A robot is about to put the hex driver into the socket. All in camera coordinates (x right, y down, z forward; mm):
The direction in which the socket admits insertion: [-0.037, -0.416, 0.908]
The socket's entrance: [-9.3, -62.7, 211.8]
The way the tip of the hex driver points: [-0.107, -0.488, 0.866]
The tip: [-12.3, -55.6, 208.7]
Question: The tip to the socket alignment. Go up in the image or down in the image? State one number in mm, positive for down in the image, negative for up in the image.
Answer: -5.2
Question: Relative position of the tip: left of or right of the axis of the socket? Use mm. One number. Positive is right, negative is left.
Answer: -3.2
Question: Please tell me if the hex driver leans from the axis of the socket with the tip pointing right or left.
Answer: Left
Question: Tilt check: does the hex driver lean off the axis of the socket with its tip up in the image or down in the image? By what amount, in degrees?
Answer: 5° up
